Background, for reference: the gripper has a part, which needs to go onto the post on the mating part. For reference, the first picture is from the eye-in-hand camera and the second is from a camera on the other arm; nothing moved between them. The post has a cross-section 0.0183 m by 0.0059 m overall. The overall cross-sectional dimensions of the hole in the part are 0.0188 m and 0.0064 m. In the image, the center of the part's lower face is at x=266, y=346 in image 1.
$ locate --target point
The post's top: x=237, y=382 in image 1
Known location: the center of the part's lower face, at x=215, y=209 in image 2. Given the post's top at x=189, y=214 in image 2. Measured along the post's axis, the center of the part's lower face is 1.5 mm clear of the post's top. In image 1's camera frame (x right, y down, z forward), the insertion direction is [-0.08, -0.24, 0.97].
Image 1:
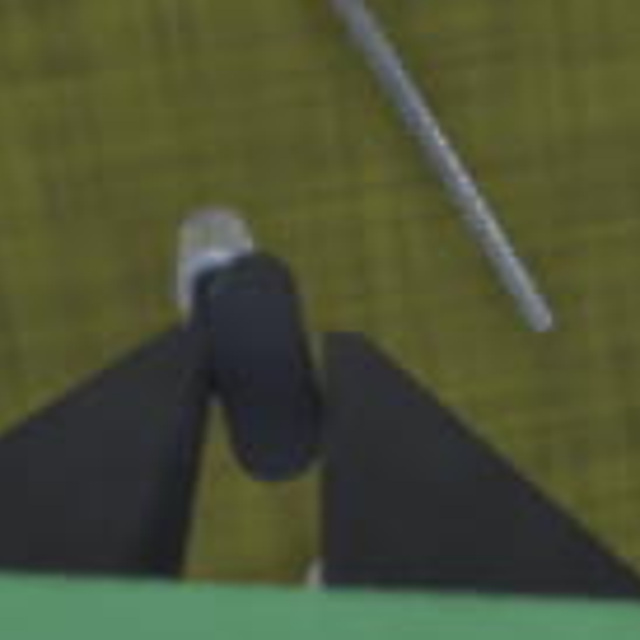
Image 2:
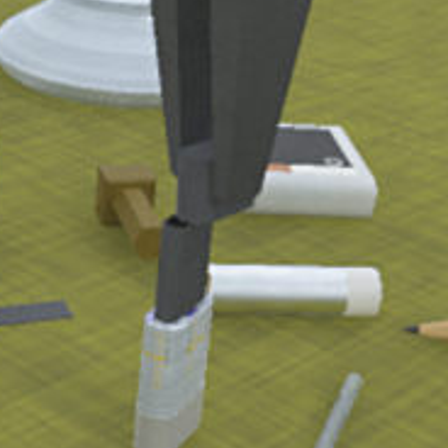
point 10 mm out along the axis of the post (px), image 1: x=239, y=409
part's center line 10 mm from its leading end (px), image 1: x=264, y=371
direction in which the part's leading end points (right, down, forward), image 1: [-0.01, -0.24, 0.97]
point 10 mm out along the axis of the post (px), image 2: x=193, y=172
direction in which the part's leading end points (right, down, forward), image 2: [-0.06, 0.92, 0.38]
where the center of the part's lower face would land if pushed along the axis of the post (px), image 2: x=214, y=216
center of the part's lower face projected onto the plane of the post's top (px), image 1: x=266, y=342
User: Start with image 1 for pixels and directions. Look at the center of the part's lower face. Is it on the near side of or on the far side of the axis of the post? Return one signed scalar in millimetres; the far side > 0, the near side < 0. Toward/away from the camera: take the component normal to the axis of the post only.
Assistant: -4.4
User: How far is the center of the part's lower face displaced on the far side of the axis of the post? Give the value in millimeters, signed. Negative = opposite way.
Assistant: -4.4
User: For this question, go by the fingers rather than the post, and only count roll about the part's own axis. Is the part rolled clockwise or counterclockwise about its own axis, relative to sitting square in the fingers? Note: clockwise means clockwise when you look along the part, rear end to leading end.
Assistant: counterclockwise
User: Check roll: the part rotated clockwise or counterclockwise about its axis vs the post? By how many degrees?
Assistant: clockwise, 12.4 deg
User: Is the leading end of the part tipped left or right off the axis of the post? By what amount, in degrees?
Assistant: right, 3.7 deg
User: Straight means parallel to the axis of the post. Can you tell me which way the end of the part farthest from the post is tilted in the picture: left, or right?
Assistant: Left
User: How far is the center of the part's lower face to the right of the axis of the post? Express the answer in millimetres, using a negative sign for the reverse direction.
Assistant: 3.7
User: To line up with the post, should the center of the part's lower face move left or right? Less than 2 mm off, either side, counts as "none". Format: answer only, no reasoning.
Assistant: left
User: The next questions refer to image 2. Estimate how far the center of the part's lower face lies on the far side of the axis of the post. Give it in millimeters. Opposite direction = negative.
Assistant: 0.7
